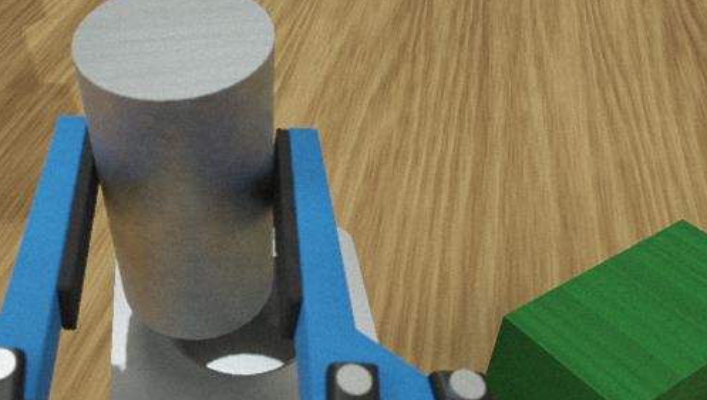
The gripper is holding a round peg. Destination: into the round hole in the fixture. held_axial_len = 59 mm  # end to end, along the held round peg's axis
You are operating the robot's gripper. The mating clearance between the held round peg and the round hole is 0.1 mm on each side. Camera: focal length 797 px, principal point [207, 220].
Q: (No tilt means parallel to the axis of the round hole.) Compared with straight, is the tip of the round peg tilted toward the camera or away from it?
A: The tip is tilted 2.6° away from the camera.

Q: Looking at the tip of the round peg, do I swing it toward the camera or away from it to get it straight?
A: Toward

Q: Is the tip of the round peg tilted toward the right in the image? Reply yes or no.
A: yes

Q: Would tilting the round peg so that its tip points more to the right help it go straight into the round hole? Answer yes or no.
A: no

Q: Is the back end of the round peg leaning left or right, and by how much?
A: Left, 2.1°

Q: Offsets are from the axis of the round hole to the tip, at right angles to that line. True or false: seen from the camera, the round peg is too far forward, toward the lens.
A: False

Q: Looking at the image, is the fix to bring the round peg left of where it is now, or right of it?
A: The fix is to bring it right.

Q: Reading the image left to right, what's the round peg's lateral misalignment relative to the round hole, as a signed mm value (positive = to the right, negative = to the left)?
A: -9.4 mm
